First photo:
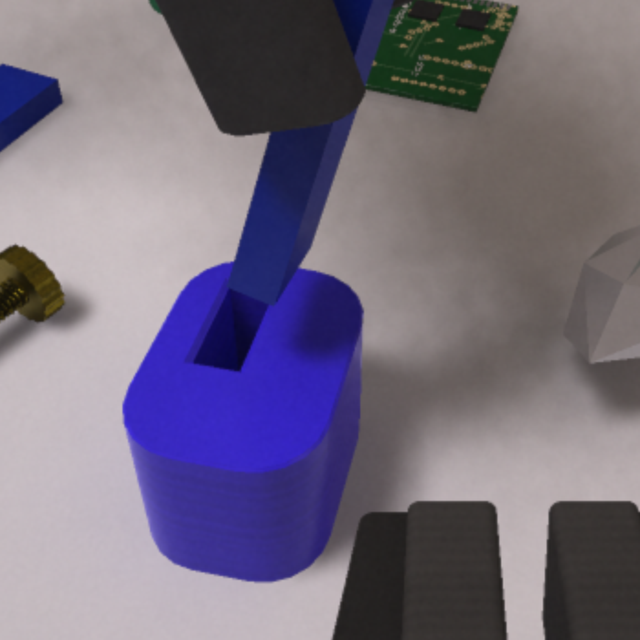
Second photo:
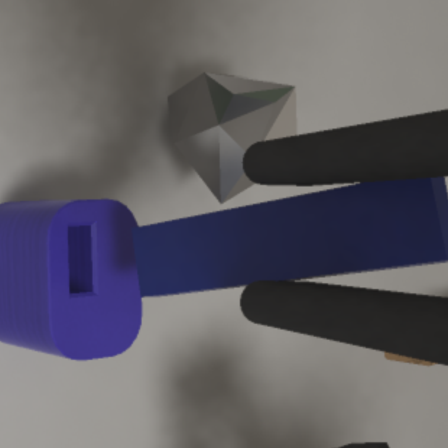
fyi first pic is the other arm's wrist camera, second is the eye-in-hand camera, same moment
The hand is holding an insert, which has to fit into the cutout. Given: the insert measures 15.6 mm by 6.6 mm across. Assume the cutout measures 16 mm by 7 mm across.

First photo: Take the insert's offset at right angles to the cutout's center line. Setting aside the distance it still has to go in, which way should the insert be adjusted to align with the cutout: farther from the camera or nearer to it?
Farther
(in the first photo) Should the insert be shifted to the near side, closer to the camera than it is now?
No
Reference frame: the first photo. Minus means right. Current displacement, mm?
-6 mm
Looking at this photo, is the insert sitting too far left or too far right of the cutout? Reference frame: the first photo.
It's sitting too far right.
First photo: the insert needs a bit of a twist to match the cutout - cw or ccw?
ccw
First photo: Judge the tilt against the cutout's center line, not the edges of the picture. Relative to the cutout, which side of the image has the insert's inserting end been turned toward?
Left
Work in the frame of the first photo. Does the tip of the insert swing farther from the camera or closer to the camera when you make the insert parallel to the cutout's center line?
farther
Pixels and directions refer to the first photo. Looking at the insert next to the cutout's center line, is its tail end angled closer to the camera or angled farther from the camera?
farther
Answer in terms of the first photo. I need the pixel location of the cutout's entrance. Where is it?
(234, 323)
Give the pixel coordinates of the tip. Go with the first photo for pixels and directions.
(271, 266)
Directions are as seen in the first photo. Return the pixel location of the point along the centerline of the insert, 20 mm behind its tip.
(309, 141)
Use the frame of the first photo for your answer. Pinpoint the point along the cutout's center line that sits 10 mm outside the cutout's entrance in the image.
(229, 273)
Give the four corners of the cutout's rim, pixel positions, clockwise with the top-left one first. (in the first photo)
(229, 282), (273, 289), (239, 367), (191, 359)
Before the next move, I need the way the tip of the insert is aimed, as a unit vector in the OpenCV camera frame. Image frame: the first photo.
[-0.34, 0.78, 0.53]
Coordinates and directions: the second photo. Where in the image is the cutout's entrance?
(82, 259)
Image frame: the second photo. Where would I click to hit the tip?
(144, 262)
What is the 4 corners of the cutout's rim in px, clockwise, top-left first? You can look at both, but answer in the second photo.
(70, 226), (93, 225), (95, 292), (72, 294)
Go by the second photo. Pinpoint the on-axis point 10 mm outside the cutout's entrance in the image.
(112, 261)
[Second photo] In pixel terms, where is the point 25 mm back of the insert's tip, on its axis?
(253, 245)
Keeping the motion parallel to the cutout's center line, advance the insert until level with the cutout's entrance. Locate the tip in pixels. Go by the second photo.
(103, 259)
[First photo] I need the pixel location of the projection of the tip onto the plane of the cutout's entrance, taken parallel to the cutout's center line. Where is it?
(275, 332)
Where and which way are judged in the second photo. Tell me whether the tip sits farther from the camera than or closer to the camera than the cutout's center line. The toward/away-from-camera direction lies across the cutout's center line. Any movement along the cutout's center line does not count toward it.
farther
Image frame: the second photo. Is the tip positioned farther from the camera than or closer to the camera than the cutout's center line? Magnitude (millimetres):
6 mm farther
